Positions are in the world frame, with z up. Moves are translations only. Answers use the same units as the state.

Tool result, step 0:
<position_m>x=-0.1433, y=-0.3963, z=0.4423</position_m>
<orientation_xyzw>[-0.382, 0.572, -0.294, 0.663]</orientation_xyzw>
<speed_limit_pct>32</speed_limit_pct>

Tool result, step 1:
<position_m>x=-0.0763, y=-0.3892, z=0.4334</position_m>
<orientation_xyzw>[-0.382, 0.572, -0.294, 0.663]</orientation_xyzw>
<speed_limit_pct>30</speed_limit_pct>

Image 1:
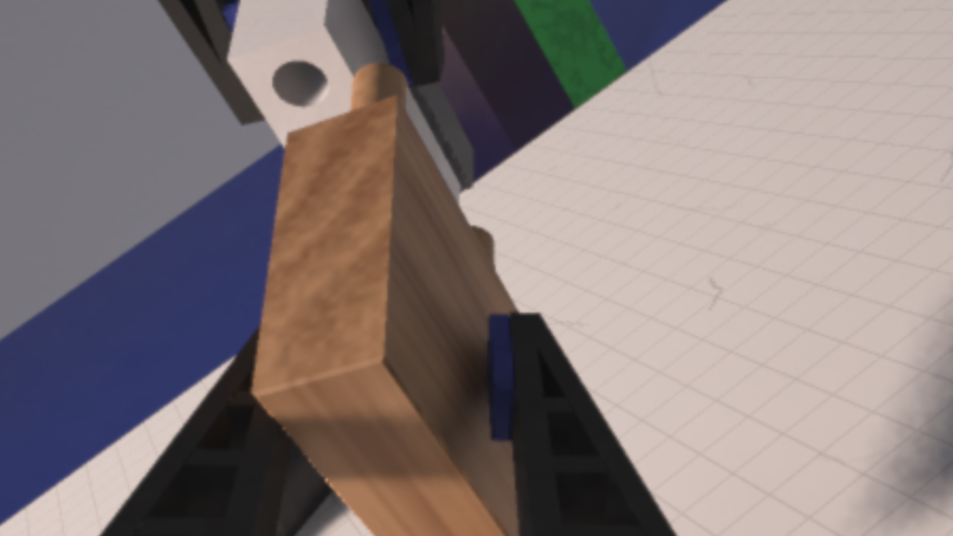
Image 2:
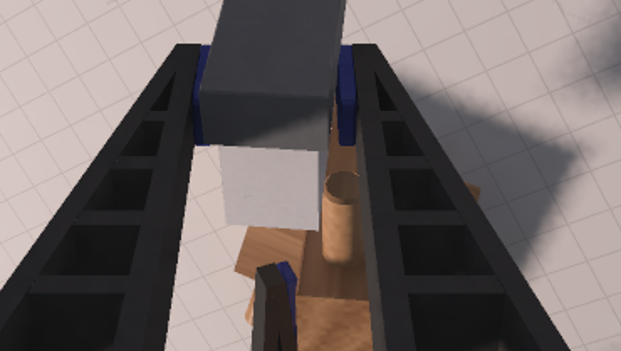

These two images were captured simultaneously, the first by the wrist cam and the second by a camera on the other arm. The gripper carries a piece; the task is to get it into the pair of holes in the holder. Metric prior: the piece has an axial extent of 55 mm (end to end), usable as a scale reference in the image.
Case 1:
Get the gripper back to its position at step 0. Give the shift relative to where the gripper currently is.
x=-0.0670, y=-0.0071, z=0.0089
